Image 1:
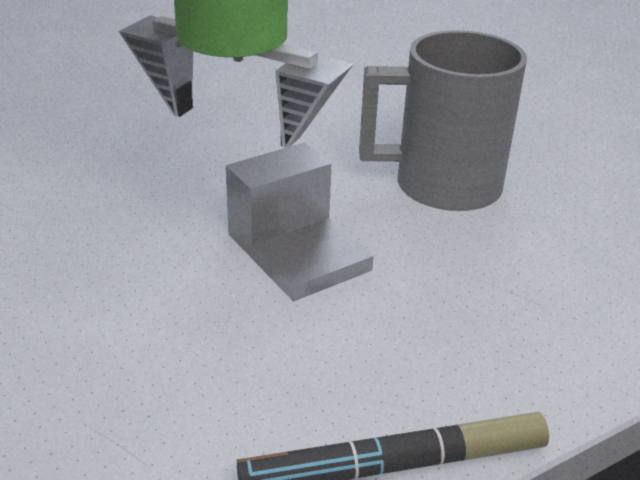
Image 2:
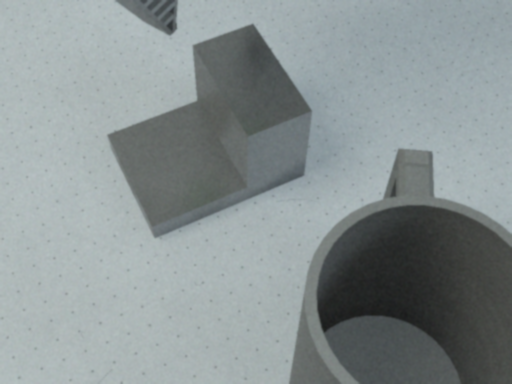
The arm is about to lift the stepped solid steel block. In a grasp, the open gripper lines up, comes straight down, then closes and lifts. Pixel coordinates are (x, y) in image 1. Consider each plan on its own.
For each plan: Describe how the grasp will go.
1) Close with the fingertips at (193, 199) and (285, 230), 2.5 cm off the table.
It slips out as the fingers close.
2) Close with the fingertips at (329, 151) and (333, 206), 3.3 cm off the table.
It slips out as the fingers close.
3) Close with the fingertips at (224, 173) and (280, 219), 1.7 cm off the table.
A finger hits the stepped solid steel block on the way in.
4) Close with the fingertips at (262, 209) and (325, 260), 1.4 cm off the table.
A finger hits the stepped solid steel block on the way in.
